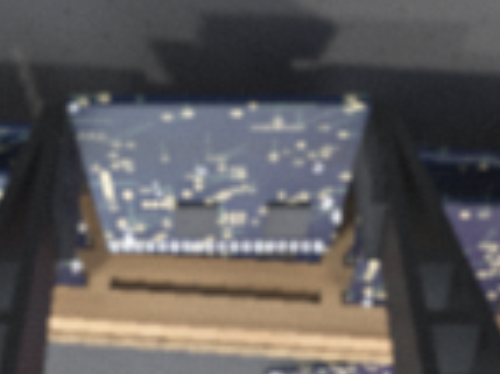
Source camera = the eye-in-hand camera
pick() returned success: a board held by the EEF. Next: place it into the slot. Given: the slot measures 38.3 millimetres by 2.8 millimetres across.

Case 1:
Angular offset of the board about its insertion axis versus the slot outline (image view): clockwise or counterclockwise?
counterclockwise
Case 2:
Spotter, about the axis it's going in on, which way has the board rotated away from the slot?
Counterclockwise
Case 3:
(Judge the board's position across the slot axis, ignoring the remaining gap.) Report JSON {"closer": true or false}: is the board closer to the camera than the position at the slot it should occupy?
{"closer": false}
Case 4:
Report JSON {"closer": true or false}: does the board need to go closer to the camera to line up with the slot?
{"closer": true}
